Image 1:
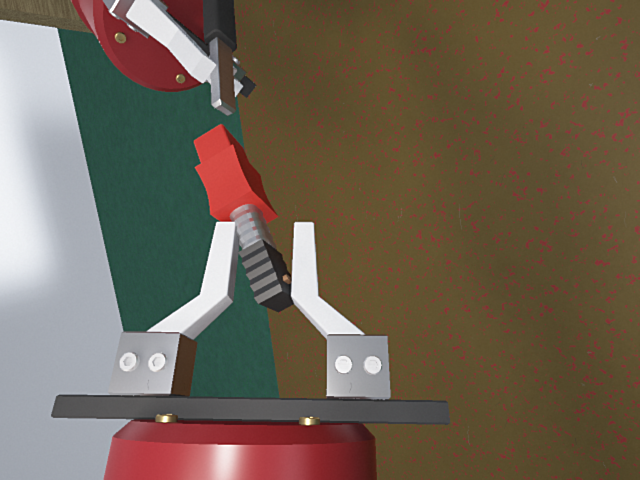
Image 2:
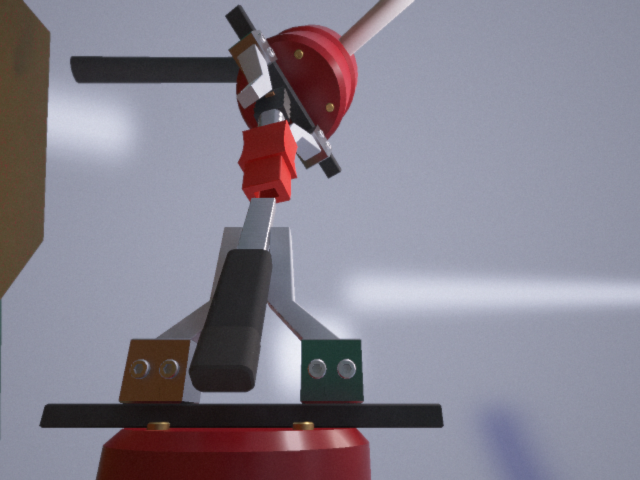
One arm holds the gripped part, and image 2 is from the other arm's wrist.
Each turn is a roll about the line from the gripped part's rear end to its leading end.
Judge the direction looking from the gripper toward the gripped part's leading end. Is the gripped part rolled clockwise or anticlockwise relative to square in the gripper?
Anticlockwise
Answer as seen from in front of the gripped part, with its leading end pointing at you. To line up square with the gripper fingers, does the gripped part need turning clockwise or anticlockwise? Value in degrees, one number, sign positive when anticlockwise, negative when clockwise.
19
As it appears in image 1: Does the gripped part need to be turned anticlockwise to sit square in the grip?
No
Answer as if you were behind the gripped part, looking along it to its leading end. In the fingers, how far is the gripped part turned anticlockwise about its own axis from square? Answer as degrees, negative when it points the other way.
19
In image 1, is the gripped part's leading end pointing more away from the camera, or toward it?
Away
